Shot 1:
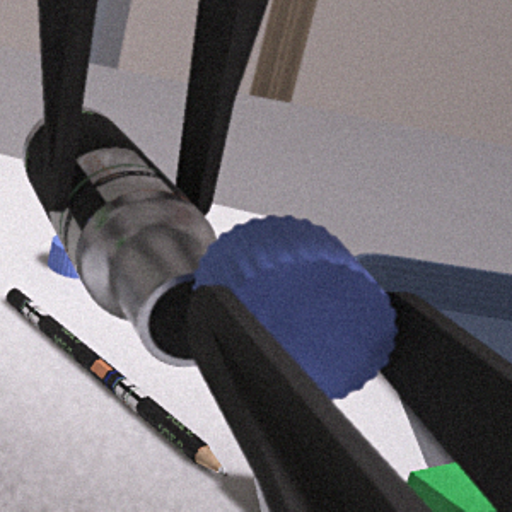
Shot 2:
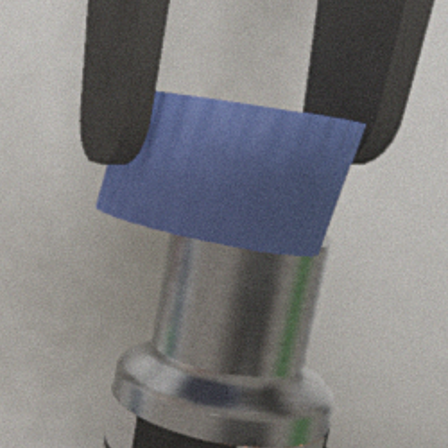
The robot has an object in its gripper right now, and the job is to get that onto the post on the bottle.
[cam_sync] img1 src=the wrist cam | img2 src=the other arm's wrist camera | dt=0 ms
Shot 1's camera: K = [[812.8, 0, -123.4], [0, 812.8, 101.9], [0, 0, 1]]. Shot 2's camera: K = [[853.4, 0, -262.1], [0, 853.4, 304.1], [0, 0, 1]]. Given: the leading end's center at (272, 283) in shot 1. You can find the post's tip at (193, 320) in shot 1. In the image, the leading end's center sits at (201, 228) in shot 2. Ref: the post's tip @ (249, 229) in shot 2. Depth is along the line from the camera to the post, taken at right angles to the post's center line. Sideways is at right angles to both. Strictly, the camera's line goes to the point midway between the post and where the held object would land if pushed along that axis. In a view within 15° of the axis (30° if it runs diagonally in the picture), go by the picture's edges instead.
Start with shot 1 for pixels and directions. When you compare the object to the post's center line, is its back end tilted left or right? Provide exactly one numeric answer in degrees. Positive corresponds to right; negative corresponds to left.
-8
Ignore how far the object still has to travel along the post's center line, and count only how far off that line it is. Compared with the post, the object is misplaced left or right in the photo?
Right
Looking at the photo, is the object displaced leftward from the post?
No
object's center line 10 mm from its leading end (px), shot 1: (296, 321)
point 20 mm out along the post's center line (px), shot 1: (253, 404)
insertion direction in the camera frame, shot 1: [-0.01, -0.27, 0.96]
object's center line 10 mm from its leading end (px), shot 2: (230, 136)
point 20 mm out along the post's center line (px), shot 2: (283, 53)
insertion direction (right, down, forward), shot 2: [0.00, 0.95, 0.32]
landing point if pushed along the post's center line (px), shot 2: (198, 245)
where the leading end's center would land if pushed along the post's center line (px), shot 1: (266, 277)
